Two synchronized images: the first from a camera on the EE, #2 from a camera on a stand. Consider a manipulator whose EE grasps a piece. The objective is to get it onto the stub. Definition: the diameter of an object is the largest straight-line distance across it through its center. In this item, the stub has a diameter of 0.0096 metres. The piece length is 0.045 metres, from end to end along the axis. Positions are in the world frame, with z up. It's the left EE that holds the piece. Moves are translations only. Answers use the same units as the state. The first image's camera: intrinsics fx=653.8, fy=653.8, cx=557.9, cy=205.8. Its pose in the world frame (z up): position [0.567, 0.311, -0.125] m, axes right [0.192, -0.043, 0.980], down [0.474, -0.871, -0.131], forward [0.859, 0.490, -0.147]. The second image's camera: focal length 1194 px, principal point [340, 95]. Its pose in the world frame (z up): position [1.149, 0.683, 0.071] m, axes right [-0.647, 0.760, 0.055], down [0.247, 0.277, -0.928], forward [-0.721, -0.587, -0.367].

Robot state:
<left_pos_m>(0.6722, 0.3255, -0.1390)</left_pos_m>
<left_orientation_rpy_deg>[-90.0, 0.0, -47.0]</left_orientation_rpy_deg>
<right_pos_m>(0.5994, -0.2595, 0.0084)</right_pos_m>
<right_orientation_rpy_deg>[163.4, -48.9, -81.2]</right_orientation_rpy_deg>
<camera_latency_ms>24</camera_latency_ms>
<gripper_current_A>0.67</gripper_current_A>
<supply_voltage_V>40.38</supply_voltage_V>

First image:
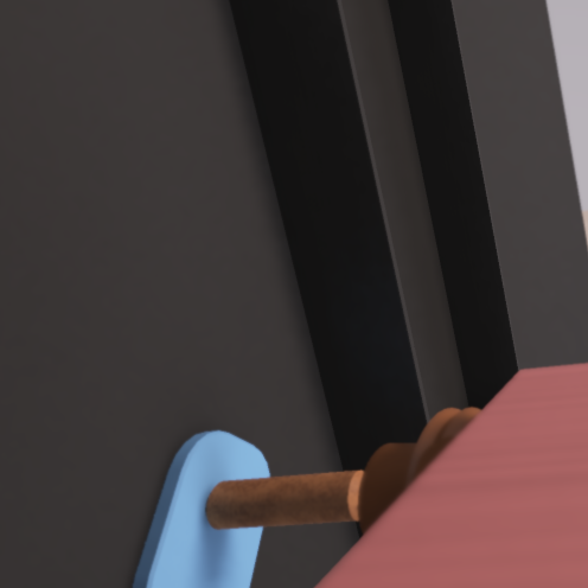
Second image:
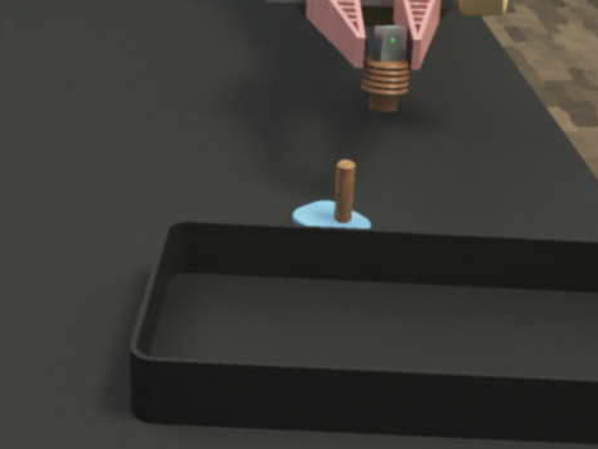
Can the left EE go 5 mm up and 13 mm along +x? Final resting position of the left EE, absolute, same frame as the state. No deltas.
(0.6852, 0.3255, -0.1340)
